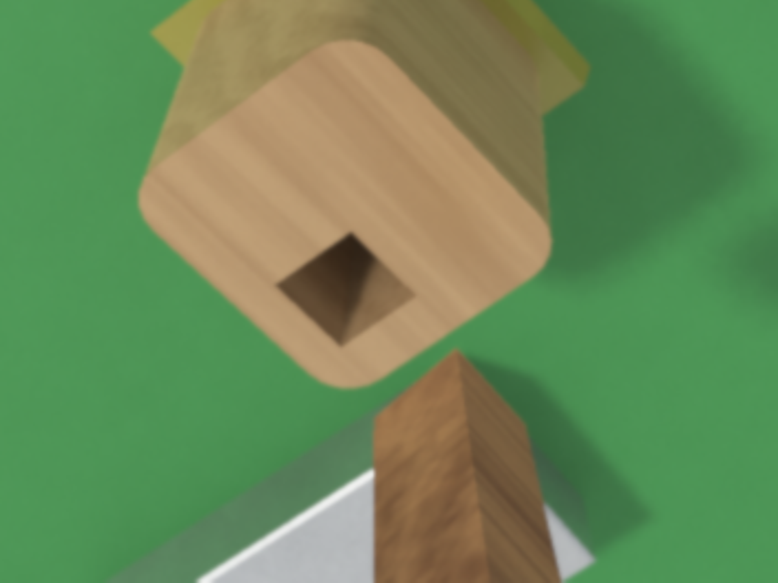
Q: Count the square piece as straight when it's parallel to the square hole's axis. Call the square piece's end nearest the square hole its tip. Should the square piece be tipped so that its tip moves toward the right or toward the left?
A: Its tip should move toward the right.
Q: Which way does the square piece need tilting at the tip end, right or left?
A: Right
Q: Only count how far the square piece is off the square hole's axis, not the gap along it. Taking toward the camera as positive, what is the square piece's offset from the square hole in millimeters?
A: -3 mm
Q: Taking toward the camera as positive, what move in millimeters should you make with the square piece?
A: 3 mm
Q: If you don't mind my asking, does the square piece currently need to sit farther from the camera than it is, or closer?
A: closer
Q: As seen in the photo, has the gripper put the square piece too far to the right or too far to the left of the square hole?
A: It has put it too far to the right.
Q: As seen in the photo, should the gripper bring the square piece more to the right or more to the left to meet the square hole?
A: It should bring it more to the left.
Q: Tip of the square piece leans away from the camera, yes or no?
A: Yes
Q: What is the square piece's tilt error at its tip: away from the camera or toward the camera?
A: The tip is off by 19° away from the camera.
